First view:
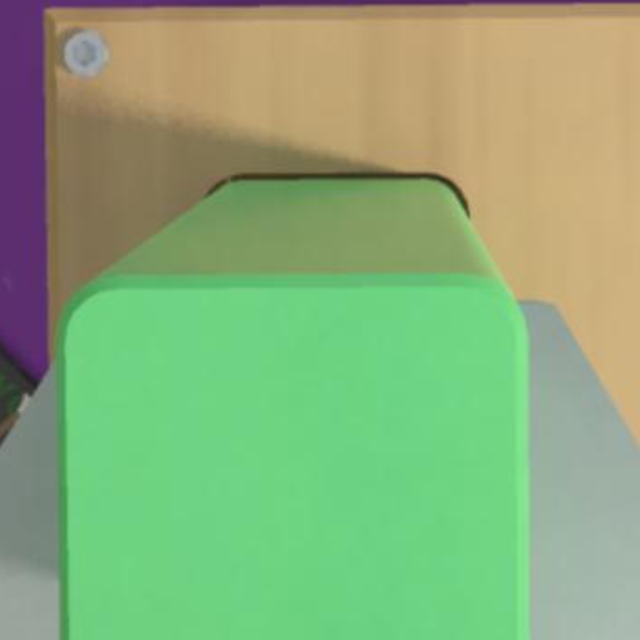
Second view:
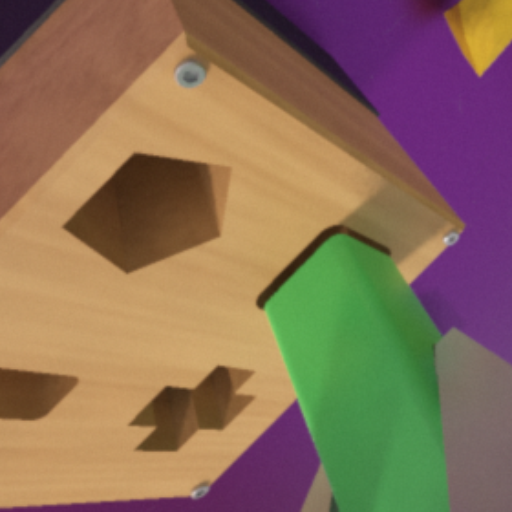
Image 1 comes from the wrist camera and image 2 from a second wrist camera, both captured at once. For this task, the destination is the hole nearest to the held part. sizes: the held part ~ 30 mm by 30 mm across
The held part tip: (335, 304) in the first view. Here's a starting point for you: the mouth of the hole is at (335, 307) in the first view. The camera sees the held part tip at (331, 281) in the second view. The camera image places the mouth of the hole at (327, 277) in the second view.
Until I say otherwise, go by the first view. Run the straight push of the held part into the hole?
Yes. It's lined up and straight, so push it straight in.
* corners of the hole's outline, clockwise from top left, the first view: (198, 173), (469, 171), (471, 440), (202, 442)
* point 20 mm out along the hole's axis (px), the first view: (331, 334)
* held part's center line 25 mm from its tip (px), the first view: (327, 340)
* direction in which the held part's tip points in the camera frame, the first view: [0.01, -0.03, 1.00]
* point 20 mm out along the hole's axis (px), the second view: (357, 336)
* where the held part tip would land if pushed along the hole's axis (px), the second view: (329, 277)
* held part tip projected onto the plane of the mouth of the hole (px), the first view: (335, 302)
